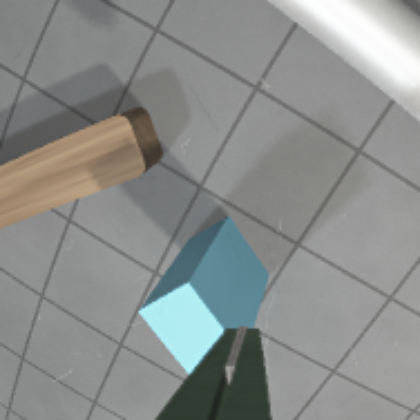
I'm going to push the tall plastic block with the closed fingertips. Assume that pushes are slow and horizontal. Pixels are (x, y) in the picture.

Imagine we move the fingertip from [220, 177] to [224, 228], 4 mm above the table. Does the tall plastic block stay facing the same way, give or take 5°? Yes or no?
Yes

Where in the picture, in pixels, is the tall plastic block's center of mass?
[212, 290]

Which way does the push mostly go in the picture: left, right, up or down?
down
